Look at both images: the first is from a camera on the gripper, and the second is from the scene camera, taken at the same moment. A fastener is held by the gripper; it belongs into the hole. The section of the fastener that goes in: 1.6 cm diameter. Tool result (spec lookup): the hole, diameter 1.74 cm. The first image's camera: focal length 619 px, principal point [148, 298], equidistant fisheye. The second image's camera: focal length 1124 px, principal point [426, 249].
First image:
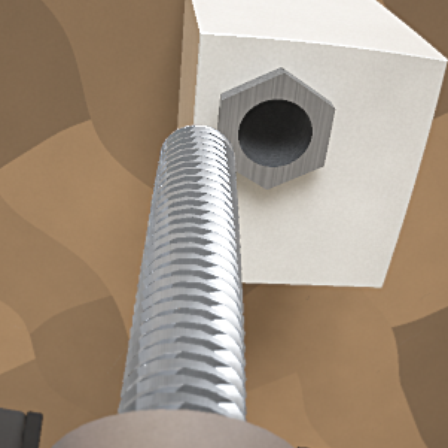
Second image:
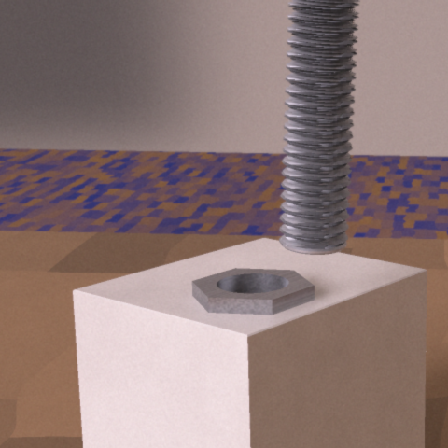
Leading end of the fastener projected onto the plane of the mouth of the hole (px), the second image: [313, 295]
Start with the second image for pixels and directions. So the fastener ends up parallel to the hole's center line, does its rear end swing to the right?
No
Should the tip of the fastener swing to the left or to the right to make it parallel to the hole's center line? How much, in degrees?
Right, 3 degrees
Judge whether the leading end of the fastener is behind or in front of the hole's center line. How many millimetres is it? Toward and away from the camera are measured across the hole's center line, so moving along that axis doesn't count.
In front, 12 mm
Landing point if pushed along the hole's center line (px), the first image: [193, 131]
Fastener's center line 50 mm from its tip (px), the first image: [188, 316]
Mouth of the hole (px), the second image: [252, 283]
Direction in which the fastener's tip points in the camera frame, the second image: [-0.07, 0.95, 0.30]
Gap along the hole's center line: 12 mm
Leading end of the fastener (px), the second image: [313, 245]
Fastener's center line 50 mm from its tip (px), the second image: [323, 26]
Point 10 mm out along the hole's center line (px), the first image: [283, 154]
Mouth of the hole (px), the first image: [275, 134]
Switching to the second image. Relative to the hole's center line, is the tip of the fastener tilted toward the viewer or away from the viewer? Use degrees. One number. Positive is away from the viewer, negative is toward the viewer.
4
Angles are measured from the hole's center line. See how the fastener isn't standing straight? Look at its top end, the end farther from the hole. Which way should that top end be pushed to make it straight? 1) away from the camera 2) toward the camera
1
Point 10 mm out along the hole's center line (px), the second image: [251, 243]
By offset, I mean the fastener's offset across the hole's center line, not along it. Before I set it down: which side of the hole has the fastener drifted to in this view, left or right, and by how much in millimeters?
Right, 14 millimeters
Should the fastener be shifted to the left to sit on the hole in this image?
Yes
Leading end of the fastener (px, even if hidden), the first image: [197, 157]
